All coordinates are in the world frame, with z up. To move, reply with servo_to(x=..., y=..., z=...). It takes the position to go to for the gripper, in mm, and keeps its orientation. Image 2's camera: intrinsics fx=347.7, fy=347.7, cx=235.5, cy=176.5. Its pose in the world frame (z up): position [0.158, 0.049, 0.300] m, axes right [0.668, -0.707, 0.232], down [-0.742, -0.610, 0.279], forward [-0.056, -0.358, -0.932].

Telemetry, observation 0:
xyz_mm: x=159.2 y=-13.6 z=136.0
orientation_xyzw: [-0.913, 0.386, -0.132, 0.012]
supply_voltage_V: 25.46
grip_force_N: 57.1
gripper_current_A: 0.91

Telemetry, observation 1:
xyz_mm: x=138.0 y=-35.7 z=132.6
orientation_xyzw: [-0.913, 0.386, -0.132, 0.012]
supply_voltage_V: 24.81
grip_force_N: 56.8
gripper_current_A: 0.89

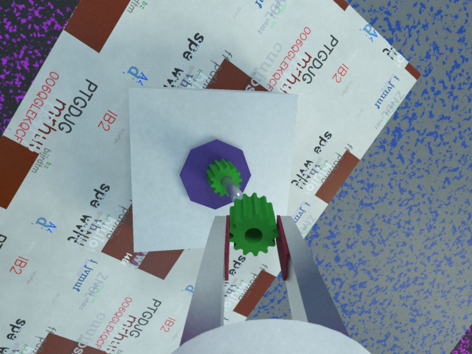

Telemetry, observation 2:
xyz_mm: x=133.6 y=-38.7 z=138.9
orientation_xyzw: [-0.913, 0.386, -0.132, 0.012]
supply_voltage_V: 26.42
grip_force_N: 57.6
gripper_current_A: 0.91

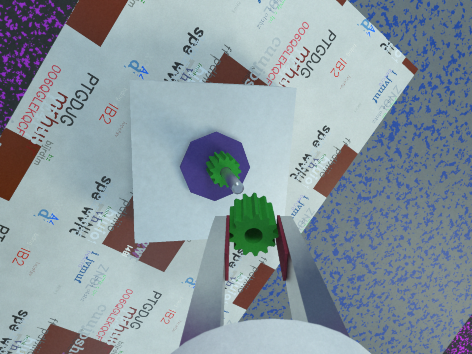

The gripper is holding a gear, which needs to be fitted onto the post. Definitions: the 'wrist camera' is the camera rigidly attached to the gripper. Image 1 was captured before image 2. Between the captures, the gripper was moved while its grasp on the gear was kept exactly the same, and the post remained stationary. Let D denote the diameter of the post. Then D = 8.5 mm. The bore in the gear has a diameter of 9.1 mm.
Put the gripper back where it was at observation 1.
servo_to(x=138.0, y=-35.7, z=132.6)

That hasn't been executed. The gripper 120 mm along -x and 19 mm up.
servo_to(x=13.6, y=-38.7, z=157.9)

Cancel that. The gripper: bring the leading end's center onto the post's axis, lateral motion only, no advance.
servo_to(x=135.4, y=-40.4, z=138.9)

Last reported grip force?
57.6 N
